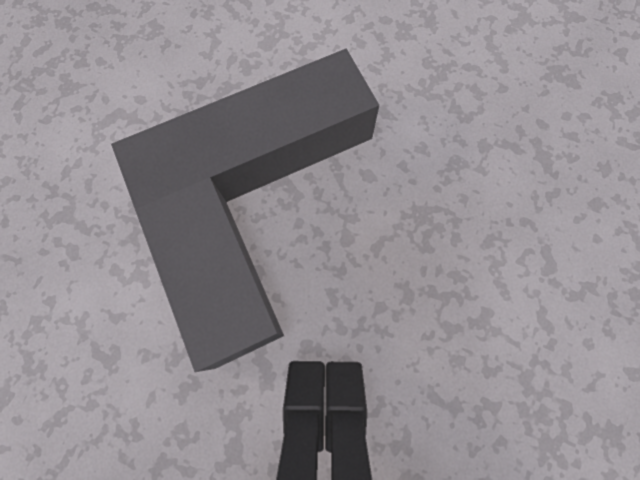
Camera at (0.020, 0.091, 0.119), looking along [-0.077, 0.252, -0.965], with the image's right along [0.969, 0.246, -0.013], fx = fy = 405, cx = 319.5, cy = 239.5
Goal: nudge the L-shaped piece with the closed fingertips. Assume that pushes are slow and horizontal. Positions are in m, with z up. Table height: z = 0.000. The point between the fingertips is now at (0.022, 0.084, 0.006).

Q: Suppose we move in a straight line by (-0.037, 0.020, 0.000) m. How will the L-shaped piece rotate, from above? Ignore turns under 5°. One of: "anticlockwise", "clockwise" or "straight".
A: clockwise
